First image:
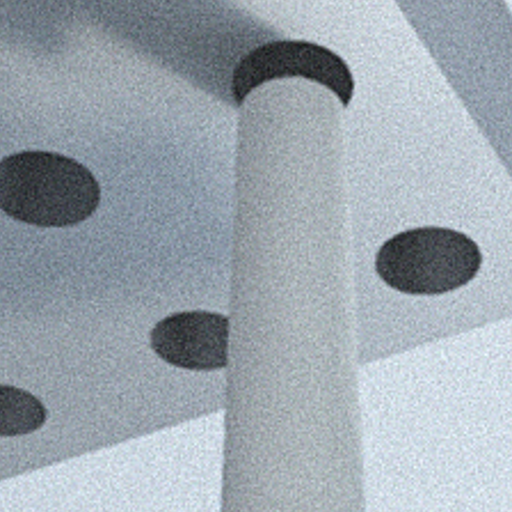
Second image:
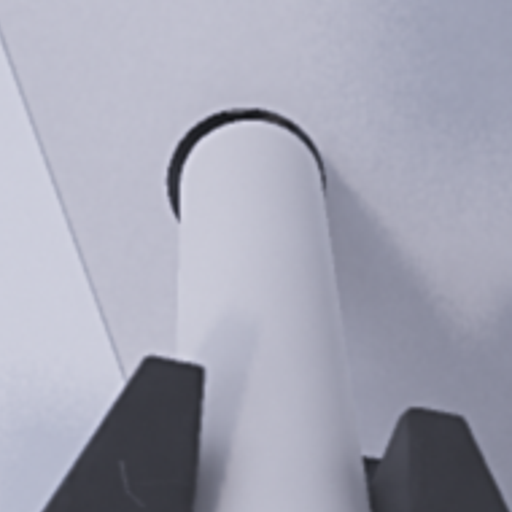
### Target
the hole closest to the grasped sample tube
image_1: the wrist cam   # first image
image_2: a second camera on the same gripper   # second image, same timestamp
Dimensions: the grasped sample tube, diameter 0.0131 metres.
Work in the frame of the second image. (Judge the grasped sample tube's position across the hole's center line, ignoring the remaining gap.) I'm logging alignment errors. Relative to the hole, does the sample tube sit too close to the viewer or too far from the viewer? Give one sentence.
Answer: It sits too close to the viewer.
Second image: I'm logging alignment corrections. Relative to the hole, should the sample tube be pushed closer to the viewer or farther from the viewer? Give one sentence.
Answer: It should be pushed farther from the viewer.
